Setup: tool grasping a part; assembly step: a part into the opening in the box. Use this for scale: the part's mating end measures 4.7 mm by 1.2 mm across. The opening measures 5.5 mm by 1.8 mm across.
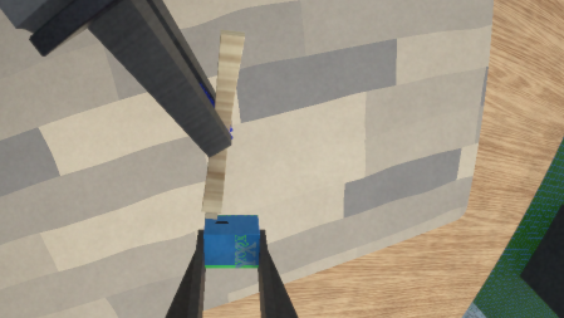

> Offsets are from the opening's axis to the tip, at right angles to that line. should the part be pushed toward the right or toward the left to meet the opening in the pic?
toward the right
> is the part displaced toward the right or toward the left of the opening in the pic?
toward the left
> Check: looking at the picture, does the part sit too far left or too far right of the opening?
Too far left
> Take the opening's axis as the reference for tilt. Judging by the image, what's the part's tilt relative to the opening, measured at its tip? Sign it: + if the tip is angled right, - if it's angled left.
-7°
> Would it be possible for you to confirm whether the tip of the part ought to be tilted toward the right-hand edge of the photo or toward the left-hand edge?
It ought to be tilted toward the right-hand edge.
